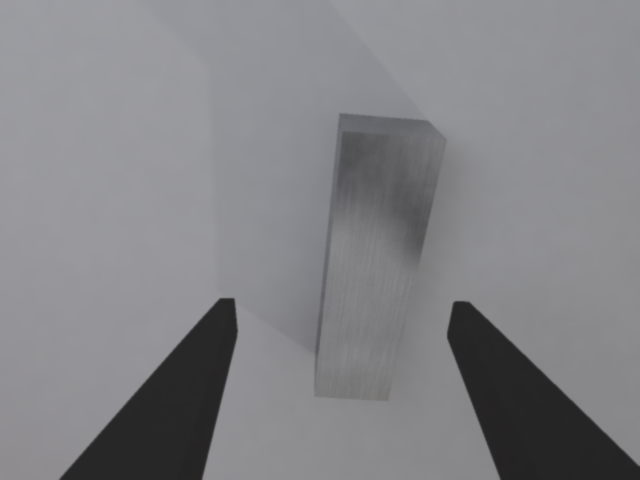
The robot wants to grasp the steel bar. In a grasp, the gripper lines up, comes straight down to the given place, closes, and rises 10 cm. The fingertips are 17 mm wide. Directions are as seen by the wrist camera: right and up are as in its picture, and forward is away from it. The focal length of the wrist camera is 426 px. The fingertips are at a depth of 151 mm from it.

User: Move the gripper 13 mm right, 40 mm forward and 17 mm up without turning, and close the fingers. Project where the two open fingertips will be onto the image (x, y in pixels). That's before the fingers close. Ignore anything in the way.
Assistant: [281, 261] and [450, 264]

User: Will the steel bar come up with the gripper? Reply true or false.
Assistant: true

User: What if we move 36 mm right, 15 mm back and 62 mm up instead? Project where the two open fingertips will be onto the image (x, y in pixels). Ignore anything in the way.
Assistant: [338, 129] and [575, 133]

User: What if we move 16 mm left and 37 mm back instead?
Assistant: [151, 339] and [434, 343]

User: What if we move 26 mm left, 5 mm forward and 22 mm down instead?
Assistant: [166, 374] and [374, 376]

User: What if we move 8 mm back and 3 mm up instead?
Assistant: [232, 309] and [458, 312]

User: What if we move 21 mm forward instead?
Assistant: [247, 306] and [434, 308]

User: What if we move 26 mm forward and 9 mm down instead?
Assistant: [248, 326] and [430, 328]

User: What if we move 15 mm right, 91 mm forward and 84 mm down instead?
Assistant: [294, 434] and [428, 436]
